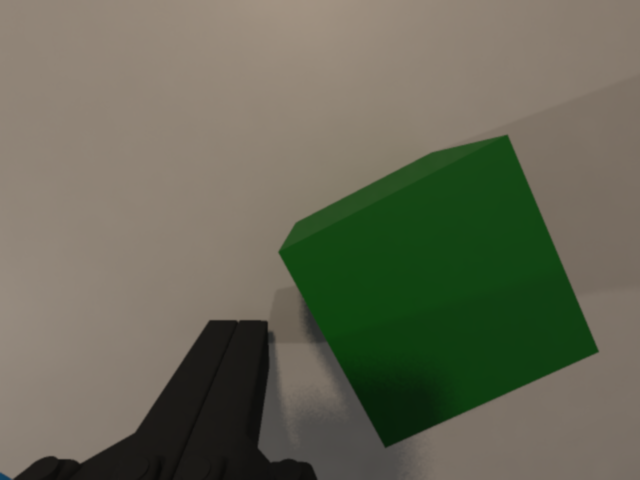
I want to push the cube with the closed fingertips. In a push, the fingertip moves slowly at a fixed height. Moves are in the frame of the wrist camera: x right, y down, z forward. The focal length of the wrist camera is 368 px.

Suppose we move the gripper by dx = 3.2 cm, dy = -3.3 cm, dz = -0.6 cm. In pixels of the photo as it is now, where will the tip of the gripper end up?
(342, 237)

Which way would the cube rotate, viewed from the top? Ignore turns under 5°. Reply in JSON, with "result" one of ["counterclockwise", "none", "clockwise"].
{"result": "clockwise"}
